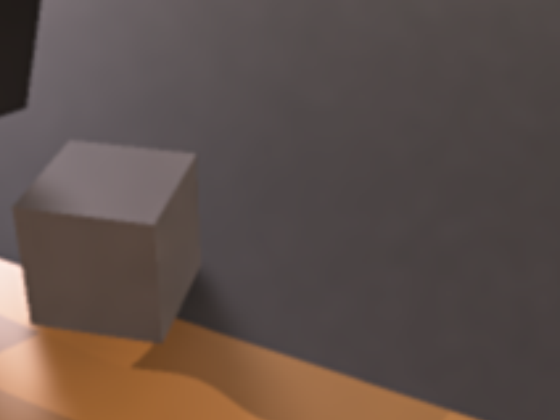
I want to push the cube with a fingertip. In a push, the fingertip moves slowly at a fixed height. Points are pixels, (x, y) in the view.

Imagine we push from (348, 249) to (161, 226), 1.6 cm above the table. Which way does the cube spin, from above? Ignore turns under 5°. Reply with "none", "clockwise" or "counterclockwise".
none
